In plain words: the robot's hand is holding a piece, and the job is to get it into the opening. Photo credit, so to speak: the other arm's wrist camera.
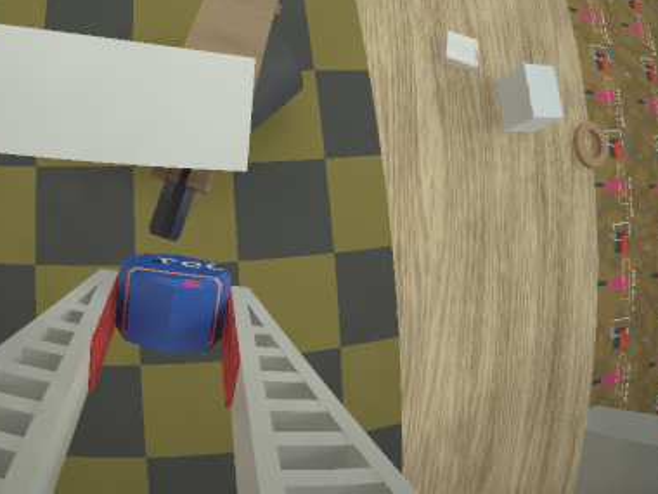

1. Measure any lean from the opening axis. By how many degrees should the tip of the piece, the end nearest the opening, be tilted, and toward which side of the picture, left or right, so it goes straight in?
12° to the right
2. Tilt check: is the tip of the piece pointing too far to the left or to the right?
left
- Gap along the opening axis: 19 mm
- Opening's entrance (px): (158, 261)
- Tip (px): (161, 237)
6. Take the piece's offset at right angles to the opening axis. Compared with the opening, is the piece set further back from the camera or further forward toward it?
Further forward
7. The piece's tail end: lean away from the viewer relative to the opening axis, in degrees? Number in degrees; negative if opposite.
13
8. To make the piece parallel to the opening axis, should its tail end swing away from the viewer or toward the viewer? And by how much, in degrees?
Toward, 13 degrees
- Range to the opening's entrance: 12.4 cm
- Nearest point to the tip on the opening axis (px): (167, 184)
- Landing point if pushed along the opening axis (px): (143, 383)
